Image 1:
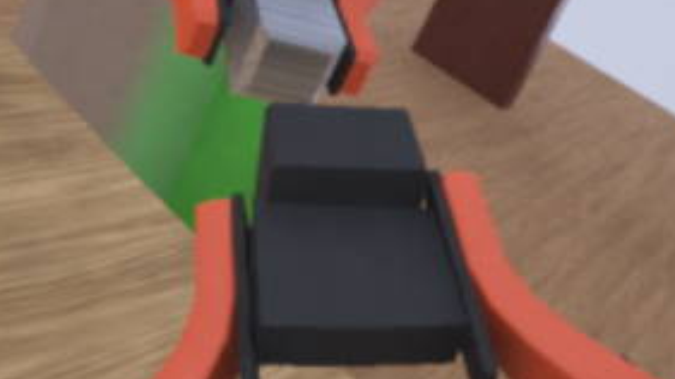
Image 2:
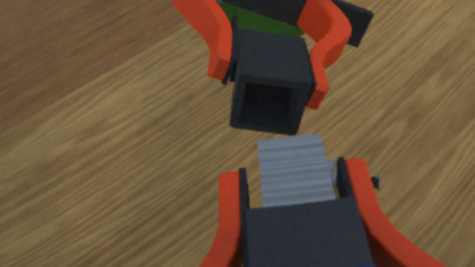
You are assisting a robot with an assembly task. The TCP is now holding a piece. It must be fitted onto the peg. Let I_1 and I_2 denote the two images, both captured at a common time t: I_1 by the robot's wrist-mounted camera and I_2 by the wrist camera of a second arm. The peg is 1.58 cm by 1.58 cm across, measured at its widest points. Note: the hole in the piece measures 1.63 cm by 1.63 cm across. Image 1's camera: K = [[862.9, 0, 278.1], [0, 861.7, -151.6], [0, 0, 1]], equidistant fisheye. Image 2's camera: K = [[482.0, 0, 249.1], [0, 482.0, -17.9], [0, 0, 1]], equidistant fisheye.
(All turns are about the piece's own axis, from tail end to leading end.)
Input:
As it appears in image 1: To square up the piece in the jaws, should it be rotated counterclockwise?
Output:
yes

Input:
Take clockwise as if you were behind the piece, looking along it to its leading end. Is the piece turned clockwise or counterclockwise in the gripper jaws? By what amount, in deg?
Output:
clockwise, 12 degrees

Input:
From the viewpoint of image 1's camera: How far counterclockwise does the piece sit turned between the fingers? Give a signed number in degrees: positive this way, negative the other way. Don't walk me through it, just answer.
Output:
-12

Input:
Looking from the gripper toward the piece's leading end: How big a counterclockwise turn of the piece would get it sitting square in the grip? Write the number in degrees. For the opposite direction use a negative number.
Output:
12
